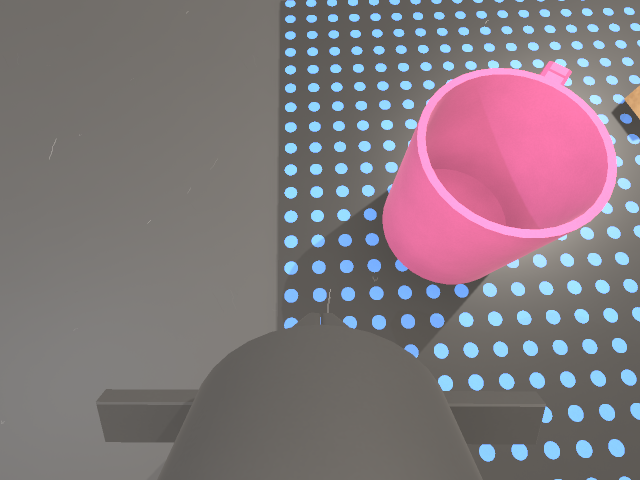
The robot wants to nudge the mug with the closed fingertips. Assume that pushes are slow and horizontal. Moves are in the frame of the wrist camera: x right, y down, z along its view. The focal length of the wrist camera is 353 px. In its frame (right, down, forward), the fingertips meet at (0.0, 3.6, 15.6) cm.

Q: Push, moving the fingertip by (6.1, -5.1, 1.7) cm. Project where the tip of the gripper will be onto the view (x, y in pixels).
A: (443, 208)

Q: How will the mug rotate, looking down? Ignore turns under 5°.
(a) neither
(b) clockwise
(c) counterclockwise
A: a
